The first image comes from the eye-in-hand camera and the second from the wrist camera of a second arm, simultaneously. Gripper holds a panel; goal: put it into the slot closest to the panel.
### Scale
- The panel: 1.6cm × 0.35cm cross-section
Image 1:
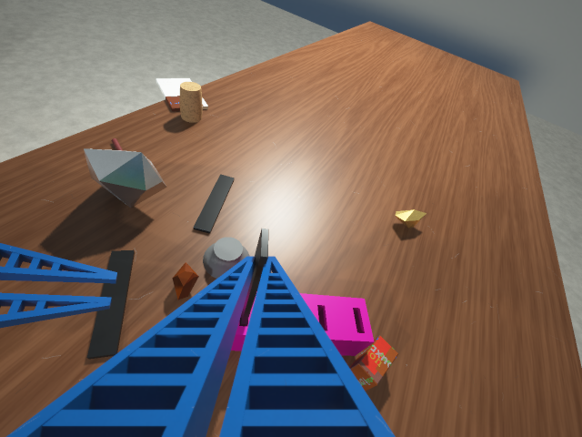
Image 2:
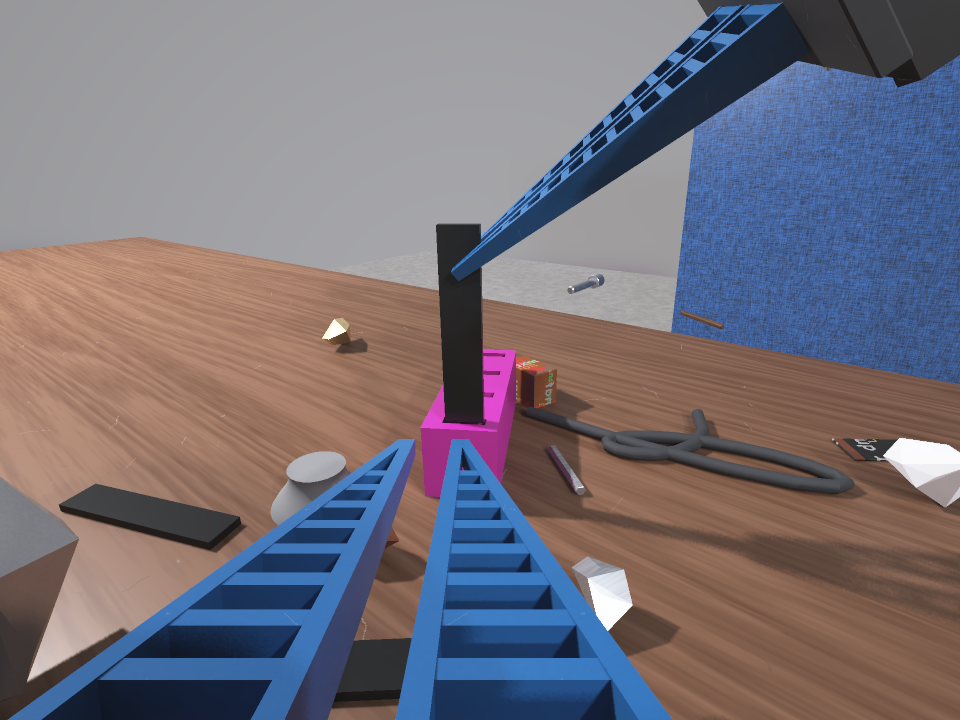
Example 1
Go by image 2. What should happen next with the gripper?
It's lined up and straight, so guide it straight in.

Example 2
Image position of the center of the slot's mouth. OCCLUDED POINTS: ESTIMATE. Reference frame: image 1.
(244, 312)

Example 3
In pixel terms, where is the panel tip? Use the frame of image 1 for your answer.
(244, 312)

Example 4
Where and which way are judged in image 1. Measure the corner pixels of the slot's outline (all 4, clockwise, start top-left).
(241, 299), (249, 299), (247, 326), (239, 325)

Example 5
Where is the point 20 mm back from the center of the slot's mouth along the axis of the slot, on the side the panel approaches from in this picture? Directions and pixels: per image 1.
(248, 299)

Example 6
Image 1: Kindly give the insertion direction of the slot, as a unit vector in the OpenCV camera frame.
[-0.22, 0.66, 0.72]

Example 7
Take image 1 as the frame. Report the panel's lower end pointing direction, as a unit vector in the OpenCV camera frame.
[-0.22, 0.66, 0.72]

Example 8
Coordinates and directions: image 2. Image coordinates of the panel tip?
(464, 420)

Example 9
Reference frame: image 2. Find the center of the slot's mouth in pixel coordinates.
(464, 420)

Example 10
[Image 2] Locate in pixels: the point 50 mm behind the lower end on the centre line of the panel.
(461, 303)

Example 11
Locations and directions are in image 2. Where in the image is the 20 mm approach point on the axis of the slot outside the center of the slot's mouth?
(463, 376)

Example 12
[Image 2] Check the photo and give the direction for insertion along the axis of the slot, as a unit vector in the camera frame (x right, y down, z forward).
[0.02, 0.94, 0.35]

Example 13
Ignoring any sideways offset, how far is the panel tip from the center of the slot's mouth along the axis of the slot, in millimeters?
0.2 mm

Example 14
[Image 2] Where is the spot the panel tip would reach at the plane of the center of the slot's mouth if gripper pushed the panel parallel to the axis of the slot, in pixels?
(464, 420)

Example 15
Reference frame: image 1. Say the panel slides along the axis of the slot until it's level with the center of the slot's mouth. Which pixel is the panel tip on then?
(244, 312)

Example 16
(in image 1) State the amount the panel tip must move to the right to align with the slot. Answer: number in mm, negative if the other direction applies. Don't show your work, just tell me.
0.1
